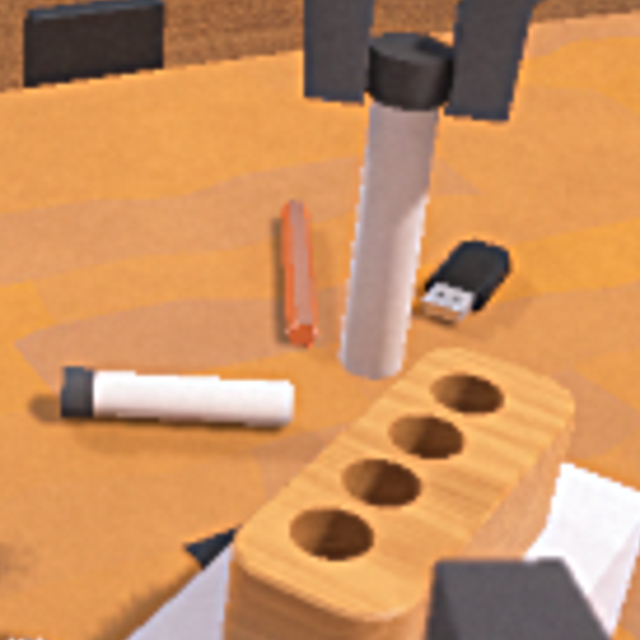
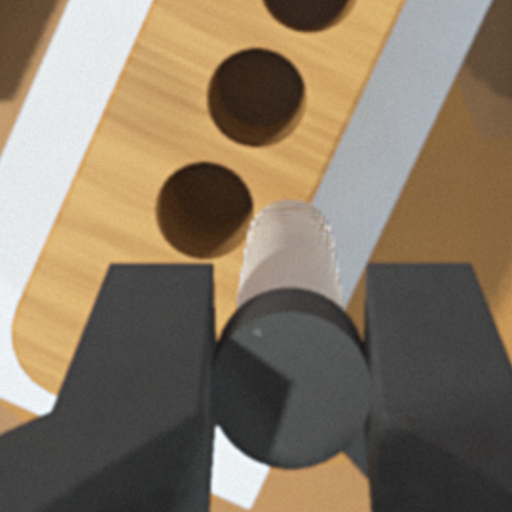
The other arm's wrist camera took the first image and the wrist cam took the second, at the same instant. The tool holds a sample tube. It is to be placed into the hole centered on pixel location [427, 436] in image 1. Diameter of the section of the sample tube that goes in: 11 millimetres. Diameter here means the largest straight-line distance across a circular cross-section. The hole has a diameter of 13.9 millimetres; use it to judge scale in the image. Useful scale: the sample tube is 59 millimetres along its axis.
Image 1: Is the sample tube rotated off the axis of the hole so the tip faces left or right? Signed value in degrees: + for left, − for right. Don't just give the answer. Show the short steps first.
Tip at (369, 364)
50 mm back along its center line: (406, 97)
If it were straight, that would be at (407, 97)
The difference has a component of 1.0 px left
At about 6.33 px/mm, that's 1.0 / 6.33 = 0.2 mm
Its back end leans asin(0.2 / 50) = 0° that way
Answer: 0
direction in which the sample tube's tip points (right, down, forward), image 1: [-0.02, 0.85, 0.53]
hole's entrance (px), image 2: (204, 210)
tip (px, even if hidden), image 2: (289, 240)
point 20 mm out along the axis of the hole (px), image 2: (192, 241)
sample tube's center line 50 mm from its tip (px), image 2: (290, 359)
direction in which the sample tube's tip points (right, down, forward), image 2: [0.02, -0.10, 0.99]
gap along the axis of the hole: 12.3 mm
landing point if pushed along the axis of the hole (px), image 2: (290, 221)
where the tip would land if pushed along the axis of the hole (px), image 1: (360, 422)

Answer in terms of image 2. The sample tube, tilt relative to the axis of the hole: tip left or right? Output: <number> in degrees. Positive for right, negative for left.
0
